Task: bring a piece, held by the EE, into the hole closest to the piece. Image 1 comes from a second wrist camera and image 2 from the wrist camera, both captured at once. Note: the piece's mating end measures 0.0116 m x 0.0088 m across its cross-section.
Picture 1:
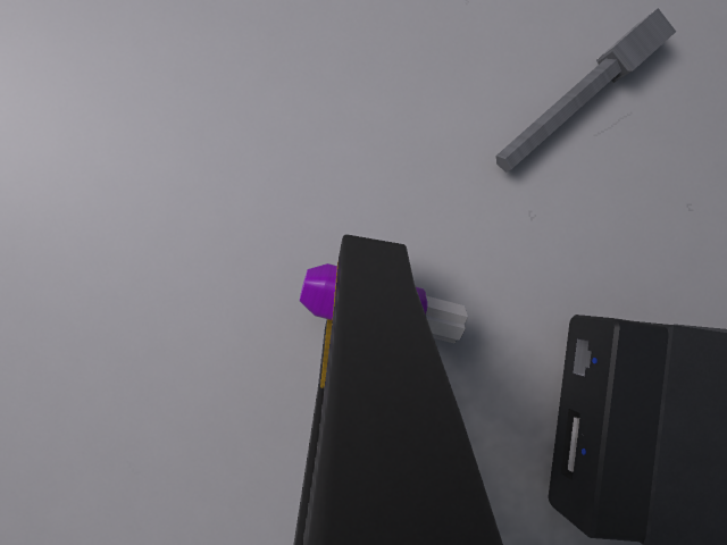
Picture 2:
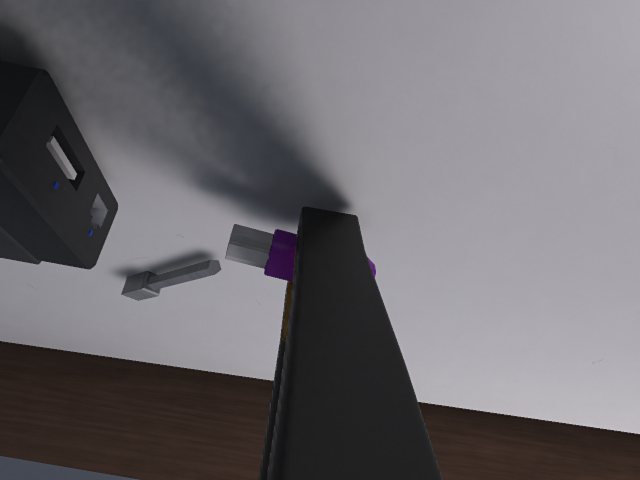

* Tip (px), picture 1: (460, 324)
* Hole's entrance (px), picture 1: (580, 357)
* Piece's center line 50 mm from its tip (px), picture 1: (318, 288)
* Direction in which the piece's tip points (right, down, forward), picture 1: [0.96, 0.25, 0.15]
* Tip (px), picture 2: (229, 241)
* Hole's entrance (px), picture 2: (99, 211)
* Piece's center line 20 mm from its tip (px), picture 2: (282, 254)
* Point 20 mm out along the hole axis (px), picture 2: (157, 222)
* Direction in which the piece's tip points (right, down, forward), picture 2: [-0.96, -0.25, -0.15]
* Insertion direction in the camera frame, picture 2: [-0.98, -0.19, -0.06]
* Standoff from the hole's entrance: 4.52 cm
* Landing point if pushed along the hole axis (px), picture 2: (104, 217)
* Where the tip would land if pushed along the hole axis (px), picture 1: (581, 341)
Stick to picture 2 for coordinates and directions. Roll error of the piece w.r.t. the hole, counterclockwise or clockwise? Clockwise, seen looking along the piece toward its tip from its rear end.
Clockwise
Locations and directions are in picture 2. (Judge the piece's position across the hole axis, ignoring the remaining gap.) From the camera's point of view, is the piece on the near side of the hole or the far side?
The far side.
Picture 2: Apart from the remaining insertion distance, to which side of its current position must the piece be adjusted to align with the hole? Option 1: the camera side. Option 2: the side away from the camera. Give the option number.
1
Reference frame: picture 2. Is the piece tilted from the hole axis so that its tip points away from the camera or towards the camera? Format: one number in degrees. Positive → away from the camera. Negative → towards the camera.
-5.0
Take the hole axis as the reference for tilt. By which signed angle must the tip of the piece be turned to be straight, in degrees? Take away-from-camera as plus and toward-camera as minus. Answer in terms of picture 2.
+5.0°
